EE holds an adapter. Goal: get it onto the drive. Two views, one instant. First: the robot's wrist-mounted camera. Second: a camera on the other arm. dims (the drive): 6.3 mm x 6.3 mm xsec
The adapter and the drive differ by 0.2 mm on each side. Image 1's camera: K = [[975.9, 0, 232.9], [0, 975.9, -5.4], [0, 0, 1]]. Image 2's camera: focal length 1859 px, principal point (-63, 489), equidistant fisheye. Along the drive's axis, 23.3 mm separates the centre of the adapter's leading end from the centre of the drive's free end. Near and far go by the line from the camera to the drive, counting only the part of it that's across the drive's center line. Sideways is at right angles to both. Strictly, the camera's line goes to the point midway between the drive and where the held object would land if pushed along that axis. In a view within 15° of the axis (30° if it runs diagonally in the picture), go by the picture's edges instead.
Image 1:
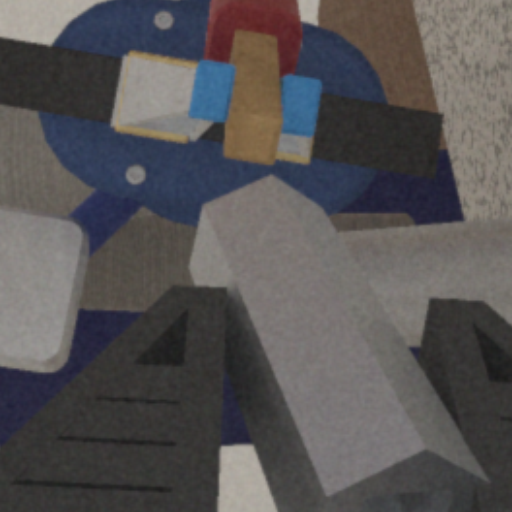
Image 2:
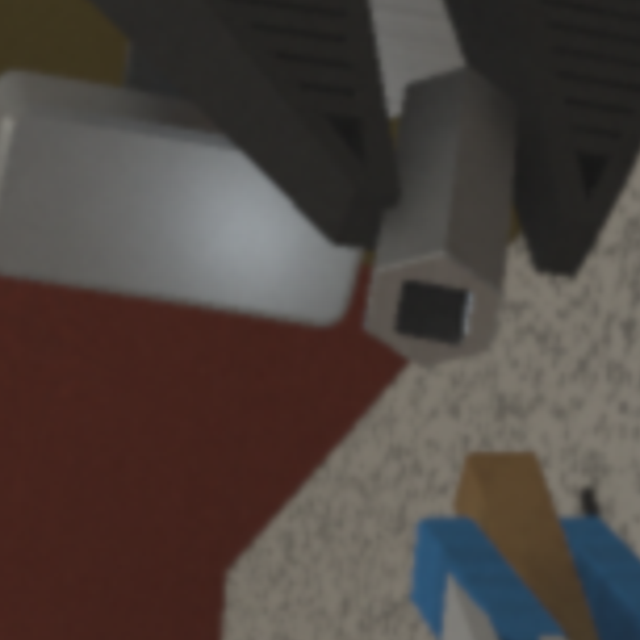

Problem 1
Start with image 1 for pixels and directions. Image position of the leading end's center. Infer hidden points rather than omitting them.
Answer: (255, 235)
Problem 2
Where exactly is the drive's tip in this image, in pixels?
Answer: (253, 141)
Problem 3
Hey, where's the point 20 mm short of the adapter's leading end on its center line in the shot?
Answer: (326, 383)
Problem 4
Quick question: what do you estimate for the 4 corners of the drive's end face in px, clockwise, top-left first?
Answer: (235, 118), (278, 126), (270, 164), (228, 157)
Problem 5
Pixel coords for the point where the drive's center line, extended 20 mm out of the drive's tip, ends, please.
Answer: (253, 229)
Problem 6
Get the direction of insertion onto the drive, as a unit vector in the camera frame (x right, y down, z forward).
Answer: [0.02, -0.30, 0.95]
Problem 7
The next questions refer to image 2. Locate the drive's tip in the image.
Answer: (492, 472)
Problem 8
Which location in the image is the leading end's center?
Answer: (432, 312)
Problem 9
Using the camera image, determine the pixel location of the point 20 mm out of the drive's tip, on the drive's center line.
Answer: (443, 324)
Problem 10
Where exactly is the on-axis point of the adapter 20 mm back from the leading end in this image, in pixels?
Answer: (448, 192)
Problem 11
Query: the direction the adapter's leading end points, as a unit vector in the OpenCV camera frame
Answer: [-0.28, 0.68, -0.67]
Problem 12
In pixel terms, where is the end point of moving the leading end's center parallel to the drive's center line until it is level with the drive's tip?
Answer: (488, 483)
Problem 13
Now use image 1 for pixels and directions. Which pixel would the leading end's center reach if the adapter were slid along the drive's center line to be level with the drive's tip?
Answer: (254, 132)
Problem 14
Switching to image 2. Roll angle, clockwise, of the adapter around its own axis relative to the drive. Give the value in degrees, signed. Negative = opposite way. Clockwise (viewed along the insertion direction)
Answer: 1.2
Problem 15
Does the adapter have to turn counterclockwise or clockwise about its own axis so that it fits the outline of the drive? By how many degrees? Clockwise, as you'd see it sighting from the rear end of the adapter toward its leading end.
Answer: 1.2° counterclockwise
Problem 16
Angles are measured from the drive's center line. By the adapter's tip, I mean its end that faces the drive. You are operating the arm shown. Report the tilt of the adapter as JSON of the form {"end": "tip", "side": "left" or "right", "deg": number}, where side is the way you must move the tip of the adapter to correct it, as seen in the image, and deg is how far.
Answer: {"end": "tip", "side": "right", "deg": 16.1}
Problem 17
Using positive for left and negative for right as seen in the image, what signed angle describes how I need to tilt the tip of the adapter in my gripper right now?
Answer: -16.1°
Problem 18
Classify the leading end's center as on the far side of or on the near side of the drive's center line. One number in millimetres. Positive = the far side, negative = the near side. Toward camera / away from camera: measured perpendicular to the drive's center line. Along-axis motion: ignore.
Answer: 1.1
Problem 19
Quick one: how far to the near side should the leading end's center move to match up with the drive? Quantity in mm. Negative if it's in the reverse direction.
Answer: 1.1
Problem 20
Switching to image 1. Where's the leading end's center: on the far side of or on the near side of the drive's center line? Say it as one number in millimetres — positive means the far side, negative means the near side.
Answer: -1.2
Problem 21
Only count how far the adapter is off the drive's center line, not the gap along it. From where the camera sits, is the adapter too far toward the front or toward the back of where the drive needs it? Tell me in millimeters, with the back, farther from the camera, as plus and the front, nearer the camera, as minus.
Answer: -1.2 mm
